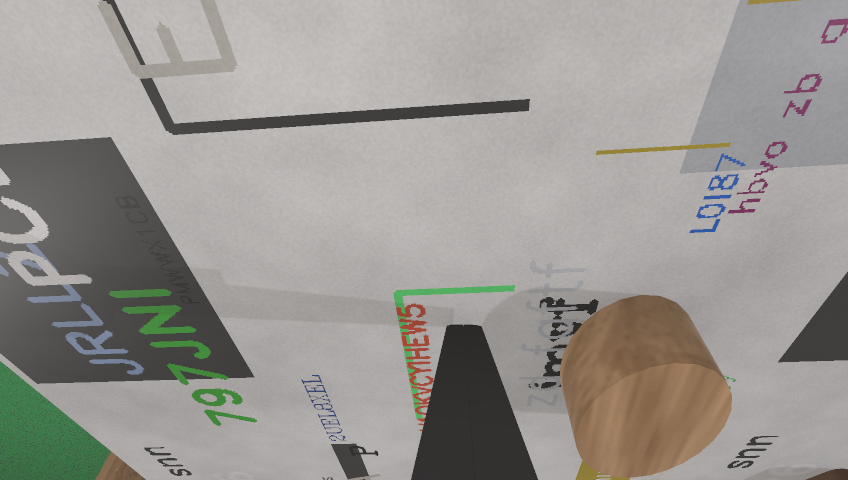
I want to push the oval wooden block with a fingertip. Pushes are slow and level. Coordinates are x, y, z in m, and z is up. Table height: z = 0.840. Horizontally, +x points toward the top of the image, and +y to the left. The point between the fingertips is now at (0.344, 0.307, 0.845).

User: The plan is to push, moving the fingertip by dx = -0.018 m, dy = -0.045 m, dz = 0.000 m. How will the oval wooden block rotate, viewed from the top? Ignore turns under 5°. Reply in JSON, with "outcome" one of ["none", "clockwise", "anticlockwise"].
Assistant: {"outcome": "none"}

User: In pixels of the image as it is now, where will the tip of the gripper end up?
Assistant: (601, 369)

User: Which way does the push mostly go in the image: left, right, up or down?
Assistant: right

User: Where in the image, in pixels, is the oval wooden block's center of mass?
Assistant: (635, 395)

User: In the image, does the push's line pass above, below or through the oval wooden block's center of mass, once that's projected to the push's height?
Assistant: Through it
